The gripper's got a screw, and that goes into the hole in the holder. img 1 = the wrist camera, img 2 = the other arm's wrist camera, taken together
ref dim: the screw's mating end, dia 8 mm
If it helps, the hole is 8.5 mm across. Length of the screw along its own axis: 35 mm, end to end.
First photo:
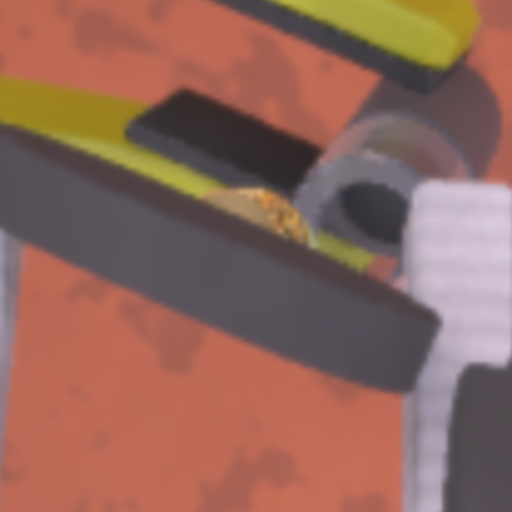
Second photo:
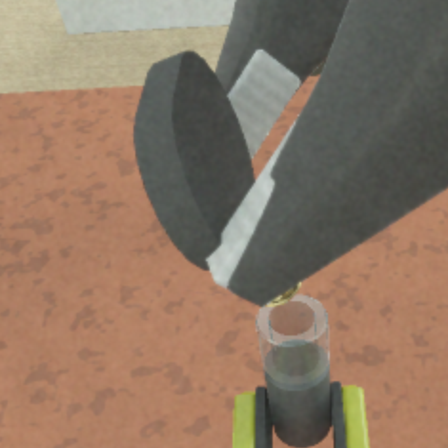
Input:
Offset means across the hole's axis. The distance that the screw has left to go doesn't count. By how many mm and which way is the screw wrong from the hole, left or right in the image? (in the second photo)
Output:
2 mm left
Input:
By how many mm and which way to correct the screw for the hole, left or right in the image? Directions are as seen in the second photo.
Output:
2 mm right
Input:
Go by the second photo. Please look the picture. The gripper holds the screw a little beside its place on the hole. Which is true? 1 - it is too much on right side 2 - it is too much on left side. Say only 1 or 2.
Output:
2
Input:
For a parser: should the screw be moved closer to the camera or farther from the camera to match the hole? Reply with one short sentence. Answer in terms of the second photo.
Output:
It should be moved farther from the camera.
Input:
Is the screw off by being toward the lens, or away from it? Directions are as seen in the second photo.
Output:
Toward the lens, 6 mm.
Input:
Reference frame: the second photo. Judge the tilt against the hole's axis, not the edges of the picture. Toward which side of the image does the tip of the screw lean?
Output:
Right
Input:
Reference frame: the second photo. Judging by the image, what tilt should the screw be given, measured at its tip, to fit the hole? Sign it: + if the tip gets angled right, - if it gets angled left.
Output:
-18°
